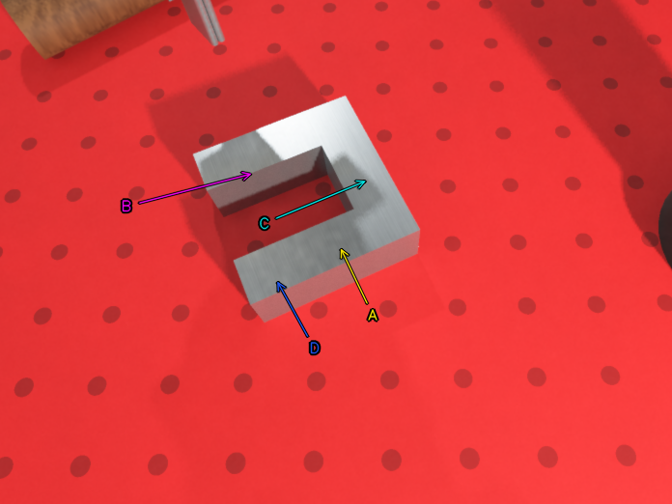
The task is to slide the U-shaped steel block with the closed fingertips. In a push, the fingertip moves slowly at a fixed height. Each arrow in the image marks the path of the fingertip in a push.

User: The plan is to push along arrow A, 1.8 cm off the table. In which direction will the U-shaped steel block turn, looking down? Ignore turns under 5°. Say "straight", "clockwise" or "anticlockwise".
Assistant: straight
